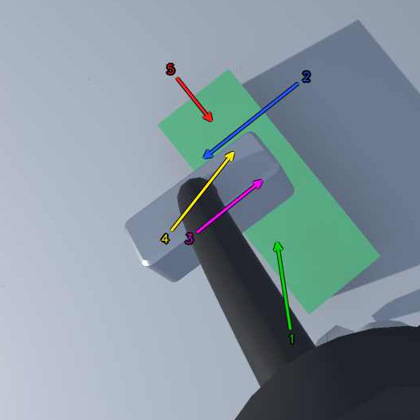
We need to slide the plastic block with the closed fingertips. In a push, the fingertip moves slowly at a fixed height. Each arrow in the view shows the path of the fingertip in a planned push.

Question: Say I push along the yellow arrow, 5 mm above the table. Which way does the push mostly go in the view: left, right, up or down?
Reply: up

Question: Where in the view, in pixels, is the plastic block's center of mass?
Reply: (269, 192)

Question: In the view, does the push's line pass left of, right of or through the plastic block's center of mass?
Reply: Left of it

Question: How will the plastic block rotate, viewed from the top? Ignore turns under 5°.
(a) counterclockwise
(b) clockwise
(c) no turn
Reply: b
